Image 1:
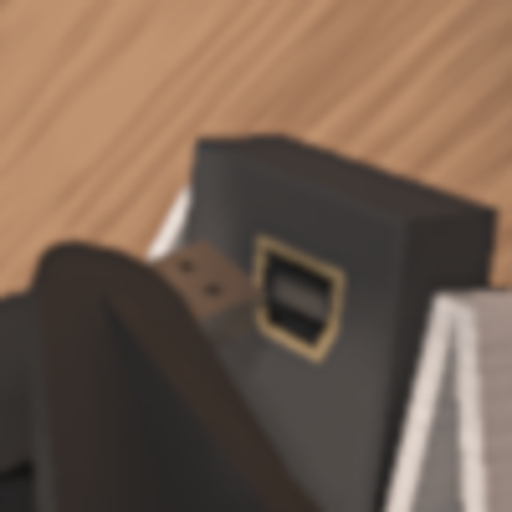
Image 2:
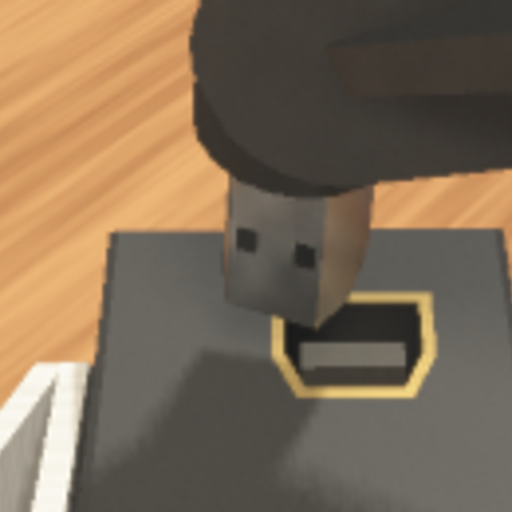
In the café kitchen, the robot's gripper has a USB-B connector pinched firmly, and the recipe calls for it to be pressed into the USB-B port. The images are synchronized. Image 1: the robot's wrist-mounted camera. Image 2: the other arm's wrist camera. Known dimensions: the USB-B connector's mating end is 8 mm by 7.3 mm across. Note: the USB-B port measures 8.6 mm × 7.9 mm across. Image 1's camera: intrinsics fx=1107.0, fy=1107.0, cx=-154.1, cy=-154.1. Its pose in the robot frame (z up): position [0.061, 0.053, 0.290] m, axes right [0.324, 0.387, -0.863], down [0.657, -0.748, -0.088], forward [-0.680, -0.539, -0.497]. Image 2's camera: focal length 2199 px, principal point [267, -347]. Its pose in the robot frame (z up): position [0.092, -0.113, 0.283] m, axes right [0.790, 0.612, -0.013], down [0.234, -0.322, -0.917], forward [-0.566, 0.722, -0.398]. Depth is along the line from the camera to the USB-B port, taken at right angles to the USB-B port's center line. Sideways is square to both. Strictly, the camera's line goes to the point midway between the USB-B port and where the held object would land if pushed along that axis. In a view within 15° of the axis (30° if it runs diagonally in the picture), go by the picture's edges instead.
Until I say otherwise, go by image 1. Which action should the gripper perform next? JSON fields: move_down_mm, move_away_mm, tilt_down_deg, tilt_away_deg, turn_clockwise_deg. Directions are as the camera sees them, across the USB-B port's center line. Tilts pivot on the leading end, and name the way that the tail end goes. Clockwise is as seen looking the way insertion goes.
{"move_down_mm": 1.6, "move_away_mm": -3.7, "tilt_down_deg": -8, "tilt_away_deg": 0, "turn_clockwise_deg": -17}
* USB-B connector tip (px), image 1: [225, 293]
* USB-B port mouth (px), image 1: [294, 299]
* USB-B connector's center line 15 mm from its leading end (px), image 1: [125, 331]
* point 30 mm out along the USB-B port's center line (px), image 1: [72, 335]
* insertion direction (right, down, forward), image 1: [0.86, 0.10, 0.50]
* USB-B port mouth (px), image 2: [353, 344]
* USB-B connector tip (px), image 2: [288, 276]
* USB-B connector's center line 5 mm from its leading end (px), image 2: [293, 215]
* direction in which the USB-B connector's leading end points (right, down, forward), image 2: [-0.06, 0.87, 0.49]
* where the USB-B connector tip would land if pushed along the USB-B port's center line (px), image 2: [289, 349]
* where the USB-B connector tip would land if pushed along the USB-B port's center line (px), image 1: [262, 287]
